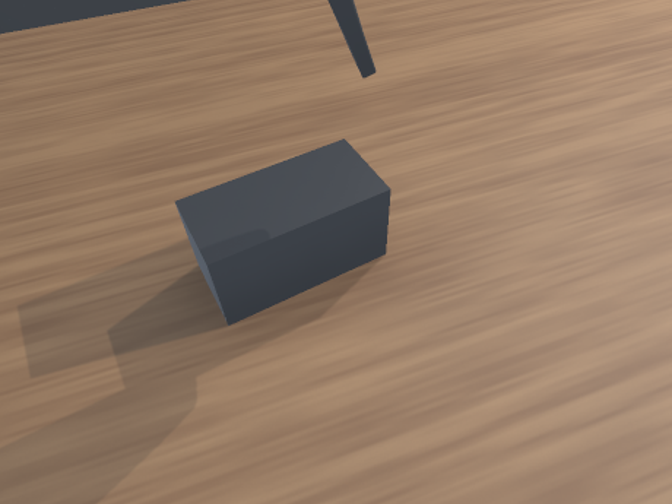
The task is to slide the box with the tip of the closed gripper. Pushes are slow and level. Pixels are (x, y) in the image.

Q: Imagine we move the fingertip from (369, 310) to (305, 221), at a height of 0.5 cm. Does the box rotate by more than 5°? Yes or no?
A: Yes
